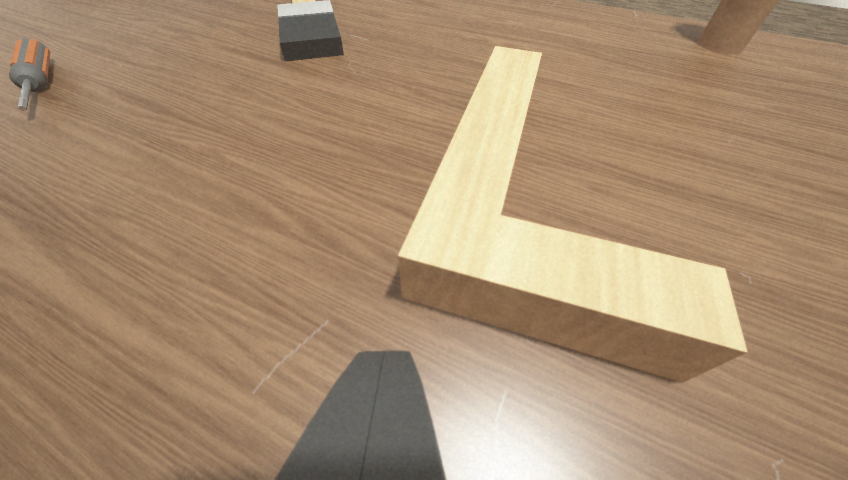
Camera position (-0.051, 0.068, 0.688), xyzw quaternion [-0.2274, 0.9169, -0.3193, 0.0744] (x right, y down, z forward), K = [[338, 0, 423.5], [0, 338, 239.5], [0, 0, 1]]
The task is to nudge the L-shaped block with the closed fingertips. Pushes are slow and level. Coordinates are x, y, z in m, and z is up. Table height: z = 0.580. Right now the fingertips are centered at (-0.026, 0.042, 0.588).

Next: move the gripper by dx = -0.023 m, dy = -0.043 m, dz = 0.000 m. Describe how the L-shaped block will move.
It slides, and turns counterclockwise by about 10° (seen from above).

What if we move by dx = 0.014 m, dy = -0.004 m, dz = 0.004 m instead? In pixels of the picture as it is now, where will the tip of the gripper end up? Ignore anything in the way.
(350, 317)
